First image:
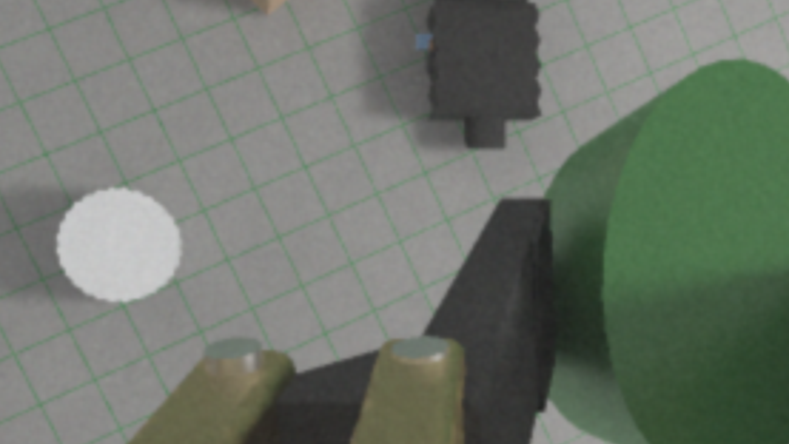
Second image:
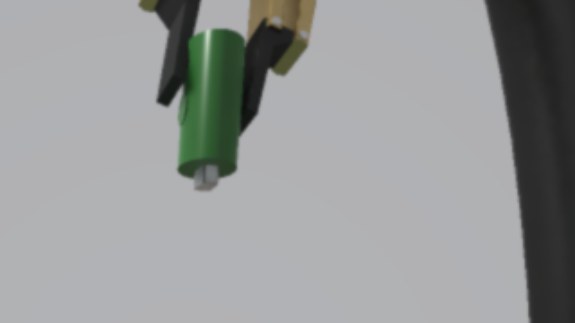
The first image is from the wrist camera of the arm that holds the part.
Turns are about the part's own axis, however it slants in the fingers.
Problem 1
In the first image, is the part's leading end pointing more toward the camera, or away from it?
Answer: away

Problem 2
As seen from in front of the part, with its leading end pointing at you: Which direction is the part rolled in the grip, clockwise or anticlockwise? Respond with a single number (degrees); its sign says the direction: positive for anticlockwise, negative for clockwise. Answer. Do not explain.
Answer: +4

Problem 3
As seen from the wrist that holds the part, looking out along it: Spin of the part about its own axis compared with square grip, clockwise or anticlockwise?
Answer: clockwise
